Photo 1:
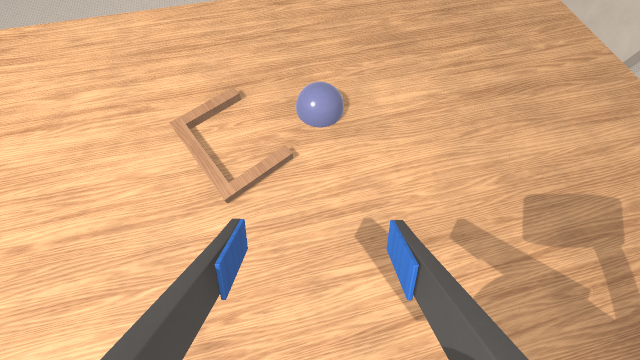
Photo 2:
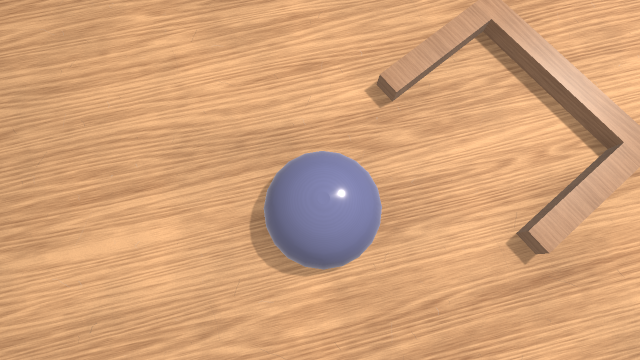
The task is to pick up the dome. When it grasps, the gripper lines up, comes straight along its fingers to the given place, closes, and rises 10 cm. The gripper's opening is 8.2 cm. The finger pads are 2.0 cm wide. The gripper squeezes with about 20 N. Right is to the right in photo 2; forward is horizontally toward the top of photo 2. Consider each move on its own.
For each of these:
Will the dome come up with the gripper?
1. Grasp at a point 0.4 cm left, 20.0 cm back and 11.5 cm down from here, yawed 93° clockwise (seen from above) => Yes
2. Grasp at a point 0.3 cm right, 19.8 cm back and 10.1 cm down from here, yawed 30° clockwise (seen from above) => No
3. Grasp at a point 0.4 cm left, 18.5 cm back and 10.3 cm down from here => No
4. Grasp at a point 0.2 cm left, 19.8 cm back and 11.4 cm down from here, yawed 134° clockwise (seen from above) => Yes
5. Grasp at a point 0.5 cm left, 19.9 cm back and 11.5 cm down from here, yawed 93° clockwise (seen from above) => Yes
